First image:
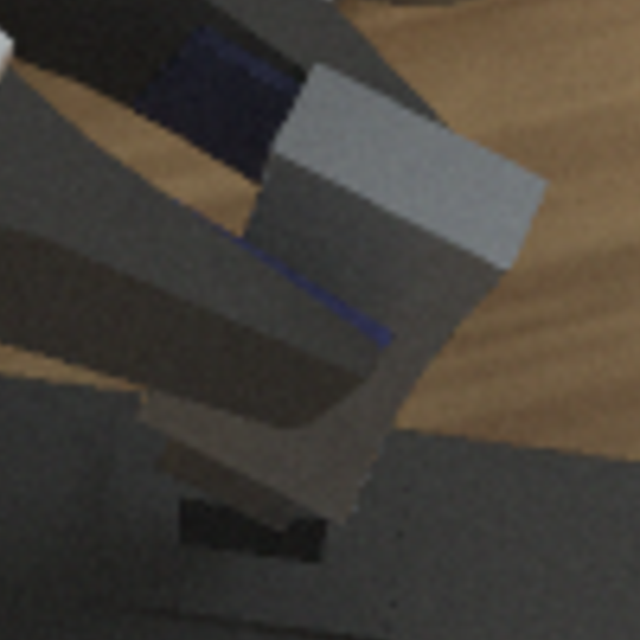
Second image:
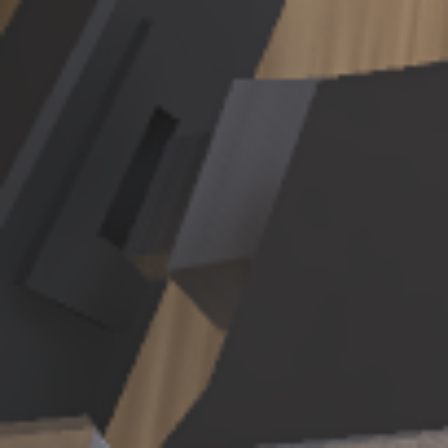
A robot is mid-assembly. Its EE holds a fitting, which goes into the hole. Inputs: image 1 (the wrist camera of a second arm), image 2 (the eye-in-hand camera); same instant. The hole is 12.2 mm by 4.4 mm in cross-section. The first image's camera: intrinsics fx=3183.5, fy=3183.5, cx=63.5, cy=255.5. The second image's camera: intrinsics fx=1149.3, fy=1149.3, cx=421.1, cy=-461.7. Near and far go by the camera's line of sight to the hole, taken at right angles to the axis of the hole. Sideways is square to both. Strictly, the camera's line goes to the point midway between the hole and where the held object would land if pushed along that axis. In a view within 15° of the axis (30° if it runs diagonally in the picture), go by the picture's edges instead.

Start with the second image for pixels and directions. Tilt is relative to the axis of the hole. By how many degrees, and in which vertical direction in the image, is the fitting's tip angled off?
17° down

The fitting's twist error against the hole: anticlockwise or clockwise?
The twist error is clockwise.

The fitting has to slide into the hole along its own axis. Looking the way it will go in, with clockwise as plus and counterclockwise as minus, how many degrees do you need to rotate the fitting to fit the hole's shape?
-13°

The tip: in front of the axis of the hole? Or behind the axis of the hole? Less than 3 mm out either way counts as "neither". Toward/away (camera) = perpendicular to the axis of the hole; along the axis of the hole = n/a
neither
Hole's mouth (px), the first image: (250, 530)
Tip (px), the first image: (226, 484)
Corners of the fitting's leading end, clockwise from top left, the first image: (173, 437), (294, 500), (279, 532), (157, 468)
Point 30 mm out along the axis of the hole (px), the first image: (259, 320)
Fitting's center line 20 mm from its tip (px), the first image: (307, 344)
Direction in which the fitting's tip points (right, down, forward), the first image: [-0.27, 0.58, 0.77]
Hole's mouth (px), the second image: (140, 175)
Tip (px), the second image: (156, 206)
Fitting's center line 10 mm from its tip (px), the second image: (242, 196)
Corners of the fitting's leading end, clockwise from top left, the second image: (167, 141), (185, 163), (143, 276), (123, 254)
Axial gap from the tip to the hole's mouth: 4.5 mm
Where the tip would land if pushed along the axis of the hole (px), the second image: (122, 194)
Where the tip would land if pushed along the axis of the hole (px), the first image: (225, 513)

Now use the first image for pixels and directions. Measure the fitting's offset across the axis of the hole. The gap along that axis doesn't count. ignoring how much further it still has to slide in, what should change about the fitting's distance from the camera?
make it closer
